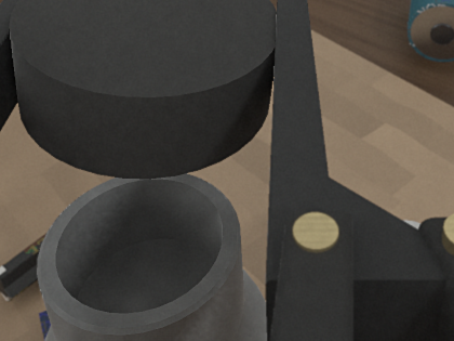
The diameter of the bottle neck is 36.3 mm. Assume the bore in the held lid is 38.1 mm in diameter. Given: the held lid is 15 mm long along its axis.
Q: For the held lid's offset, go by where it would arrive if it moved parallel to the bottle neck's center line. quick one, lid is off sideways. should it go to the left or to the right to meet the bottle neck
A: to the left

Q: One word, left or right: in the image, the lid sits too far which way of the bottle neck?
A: right

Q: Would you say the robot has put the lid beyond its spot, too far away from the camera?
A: Yes

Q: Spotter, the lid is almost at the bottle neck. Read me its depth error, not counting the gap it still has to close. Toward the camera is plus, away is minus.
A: -8 mm

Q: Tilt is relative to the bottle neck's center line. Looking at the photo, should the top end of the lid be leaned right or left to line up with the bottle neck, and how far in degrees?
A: Left, 7°

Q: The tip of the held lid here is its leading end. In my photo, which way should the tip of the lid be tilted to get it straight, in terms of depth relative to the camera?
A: Toward the camera

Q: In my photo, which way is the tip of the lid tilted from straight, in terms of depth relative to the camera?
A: Away from the camera
